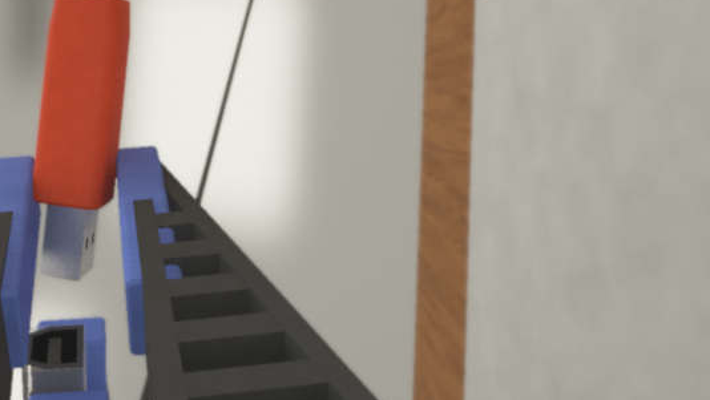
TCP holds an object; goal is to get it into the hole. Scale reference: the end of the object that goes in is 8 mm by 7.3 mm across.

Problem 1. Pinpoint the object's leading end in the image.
[65, 271]

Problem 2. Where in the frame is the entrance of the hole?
[54, 346]

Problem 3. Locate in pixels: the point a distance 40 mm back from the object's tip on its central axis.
[90, 37]

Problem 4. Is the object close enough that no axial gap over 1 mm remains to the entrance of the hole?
No

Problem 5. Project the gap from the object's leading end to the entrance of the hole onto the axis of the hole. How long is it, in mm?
14.6 mm

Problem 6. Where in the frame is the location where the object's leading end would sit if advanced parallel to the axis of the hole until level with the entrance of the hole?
[67, 345]

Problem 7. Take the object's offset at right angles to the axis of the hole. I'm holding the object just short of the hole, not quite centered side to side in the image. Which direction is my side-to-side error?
Rightward.

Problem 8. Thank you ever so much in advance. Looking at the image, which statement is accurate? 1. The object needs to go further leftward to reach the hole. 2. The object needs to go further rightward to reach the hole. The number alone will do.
1

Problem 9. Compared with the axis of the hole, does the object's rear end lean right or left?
Right

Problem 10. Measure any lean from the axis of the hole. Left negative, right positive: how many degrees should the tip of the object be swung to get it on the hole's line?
7.7°

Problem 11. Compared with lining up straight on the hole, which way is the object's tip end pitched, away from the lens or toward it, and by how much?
Toward the lens, 16.0°

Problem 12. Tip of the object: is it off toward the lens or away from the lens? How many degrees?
Toward the lens, 16.0°

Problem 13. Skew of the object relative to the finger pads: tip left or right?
Left

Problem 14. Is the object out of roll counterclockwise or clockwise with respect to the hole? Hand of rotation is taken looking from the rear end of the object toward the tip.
Clockwise

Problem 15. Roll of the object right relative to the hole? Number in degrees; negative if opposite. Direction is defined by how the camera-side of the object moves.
-17.5
